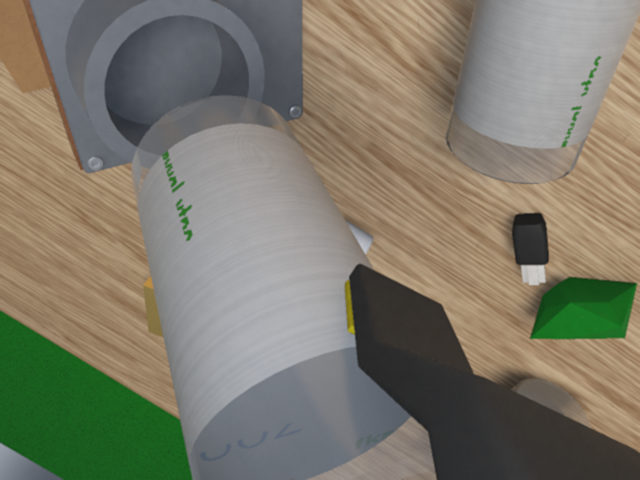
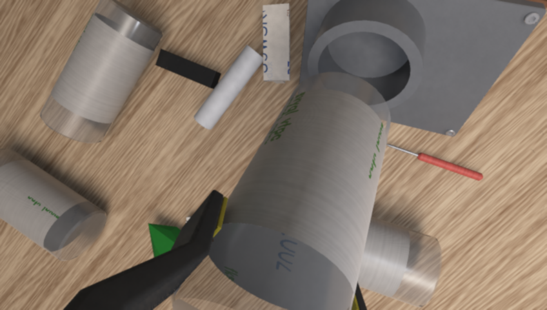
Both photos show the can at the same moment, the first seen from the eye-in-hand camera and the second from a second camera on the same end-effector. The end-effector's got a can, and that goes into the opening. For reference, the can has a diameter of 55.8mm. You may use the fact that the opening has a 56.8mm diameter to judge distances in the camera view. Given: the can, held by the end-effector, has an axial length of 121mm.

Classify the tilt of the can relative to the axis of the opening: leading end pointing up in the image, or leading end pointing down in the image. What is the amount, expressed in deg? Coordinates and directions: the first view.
Up, 4 degrees
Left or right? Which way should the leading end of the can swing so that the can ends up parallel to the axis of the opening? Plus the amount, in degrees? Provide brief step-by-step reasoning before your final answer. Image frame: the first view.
Leading end at (217, 167)
50 mm back along its center line: (258, 272)
If it were straight, that would be at (285, 256)
The difference has a component of 28.2 px left
At about 3.5 px/mm, that's 28.2 / 3.5 = 8.1 mm
Its rear end leans asin(8.1 / 50) = 9° that way, so its leading end points right
Answer: Left, 9 degrees
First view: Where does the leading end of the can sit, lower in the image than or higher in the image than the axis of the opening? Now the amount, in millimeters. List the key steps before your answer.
Leading end at (217, 167), opening at (181, 90)
Gap along the axis ≈ 45.2 mm
Pushed straight in, it lands at (174, 110)
Its miss has a component of 16.8 px down in the image
Scale that way ≈ 2.39 px/mm
Offset = 16.8 / 2.39 = 7.0 mm
Answer: Lower, 7.0 mm
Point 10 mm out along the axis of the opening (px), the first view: (190, 101)
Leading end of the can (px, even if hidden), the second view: (337, 116)
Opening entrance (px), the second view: (362, 72)
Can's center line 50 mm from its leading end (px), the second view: (311, 180)
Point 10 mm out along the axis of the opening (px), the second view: (359, 82)
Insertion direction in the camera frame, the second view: [0.31, -0.78, 0.55]
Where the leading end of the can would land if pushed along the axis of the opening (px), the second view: (352, 64)
